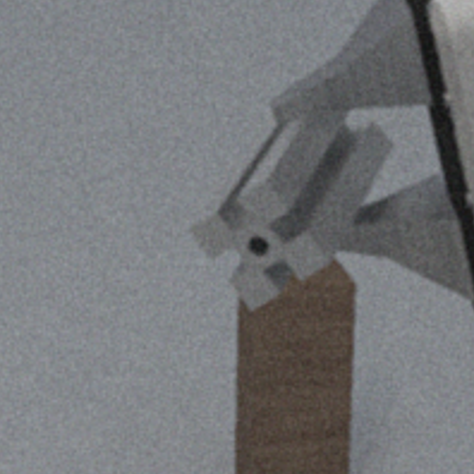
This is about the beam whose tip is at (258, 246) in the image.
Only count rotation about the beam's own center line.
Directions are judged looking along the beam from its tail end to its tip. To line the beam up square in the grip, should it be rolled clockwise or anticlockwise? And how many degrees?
Anticlockwise, 27°
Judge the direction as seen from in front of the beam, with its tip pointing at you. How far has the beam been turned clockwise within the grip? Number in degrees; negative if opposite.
-27
